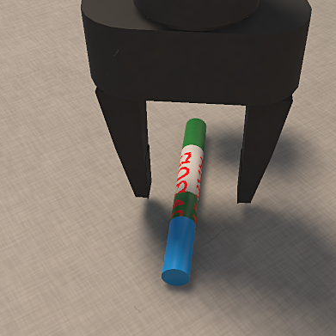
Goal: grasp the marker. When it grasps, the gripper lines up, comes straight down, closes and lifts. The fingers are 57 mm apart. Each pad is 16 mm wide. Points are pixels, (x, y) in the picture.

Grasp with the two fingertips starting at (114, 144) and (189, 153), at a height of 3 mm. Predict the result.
A finger hits the marker on the way in.
